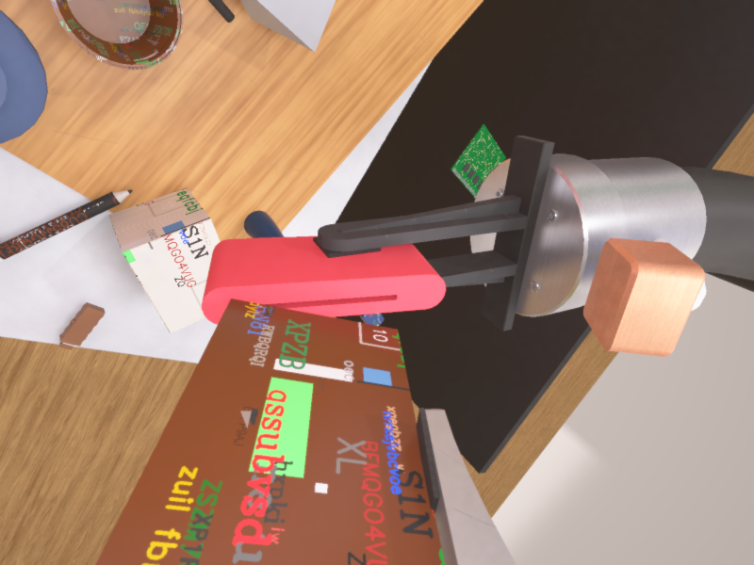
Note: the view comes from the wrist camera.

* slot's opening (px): (317, 303)
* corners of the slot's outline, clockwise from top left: (229, 306), (396, 294), (396, 300), (230, 312)
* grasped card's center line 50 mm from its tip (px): (302, 431)
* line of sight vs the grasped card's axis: 31°
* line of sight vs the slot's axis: 30°
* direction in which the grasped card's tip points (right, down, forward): [-0.06, -0.44, 0.90]
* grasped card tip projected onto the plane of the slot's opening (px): (314, 307)
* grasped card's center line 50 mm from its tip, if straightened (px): (345, 431)
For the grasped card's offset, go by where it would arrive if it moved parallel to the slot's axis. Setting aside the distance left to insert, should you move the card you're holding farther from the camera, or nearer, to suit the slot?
Nearer
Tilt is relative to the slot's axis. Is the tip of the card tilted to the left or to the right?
The tip is tilted to the right.
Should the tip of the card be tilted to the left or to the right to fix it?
The tip should be tilted to the left.
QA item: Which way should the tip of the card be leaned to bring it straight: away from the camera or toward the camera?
The tip should be leaned 3° toward the camera.
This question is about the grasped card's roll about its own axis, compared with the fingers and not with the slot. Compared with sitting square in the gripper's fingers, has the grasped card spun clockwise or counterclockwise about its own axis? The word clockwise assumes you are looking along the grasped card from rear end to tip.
clockwise
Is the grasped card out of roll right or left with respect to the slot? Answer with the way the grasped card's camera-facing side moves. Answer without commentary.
right
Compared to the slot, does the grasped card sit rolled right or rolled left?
right
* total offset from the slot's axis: 2 mm
